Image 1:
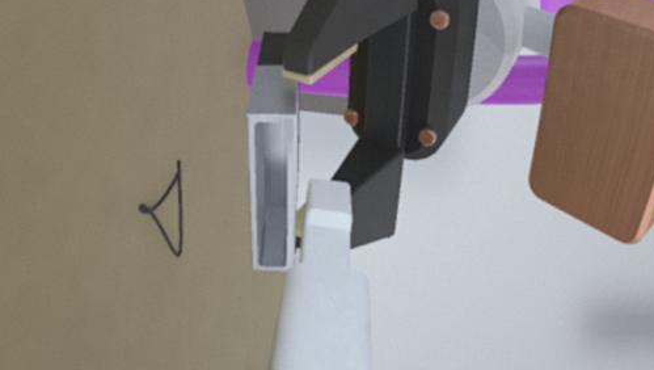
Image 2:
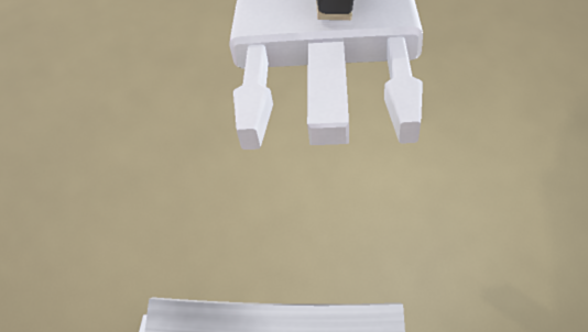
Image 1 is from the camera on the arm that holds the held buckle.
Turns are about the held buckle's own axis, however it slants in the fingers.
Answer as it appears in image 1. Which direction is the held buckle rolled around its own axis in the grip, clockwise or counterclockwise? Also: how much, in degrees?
Clockwise, 7 deg
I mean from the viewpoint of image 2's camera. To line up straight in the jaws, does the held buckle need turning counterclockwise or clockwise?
Clockwise
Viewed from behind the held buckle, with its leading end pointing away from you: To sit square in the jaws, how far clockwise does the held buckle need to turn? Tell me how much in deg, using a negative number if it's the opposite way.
-7
